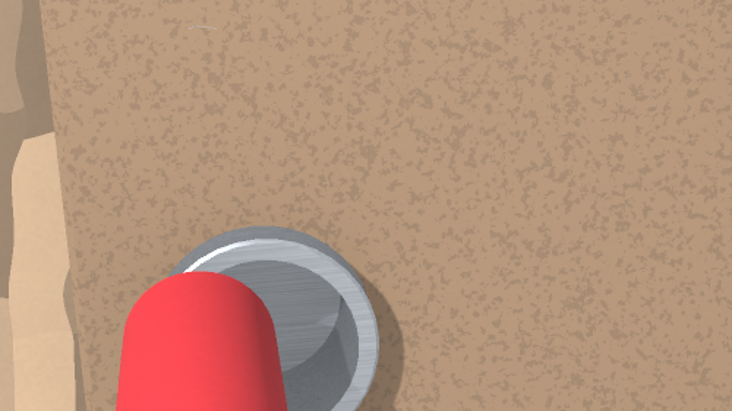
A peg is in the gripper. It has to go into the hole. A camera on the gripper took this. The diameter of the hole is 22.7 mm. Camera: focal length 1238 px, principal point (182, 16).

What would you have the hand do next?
Swing the peg's back end 3° towards the camera, pivoting on its tip. Shift the peg 7.8 mm right and 2.1 mm away from the camera. Then slide it straight in.

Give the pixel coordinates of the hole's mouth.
(265, 349)

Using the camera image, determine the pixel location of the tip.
(199, 342)

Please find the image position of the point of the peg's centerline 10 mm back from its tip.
(200, 384)

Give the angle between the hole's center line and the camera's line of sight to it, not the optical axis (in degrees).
25

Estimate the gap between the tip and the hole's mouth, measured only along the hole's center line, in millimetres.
0.6

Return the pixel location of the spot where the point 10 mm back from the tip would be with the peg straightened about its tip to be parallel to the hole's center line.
(201, 380)

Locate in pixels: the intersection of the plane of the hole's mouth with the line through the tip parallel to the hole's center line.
(199, 340)
